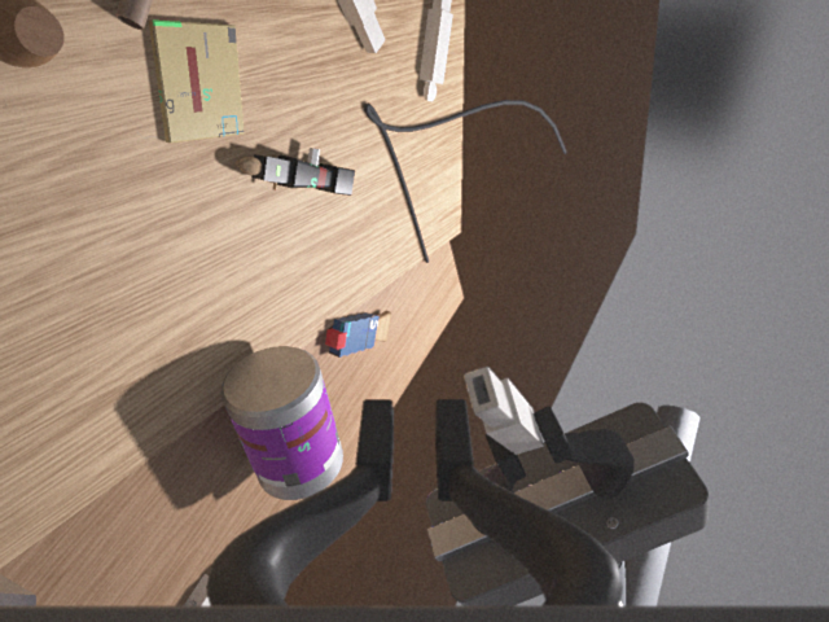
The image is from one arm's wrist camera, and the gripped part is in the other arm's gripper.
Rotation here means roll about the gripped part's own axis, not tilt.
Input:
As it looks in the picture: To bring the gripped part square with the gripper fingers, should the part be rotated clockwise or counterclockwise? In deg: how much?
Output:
Counterclockwise, 8 degrees
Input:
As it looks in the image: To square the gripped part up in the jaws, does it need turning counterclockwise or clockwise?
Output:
Counterclockwise
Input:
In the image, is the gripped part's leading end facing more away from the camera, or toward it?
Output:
Toward
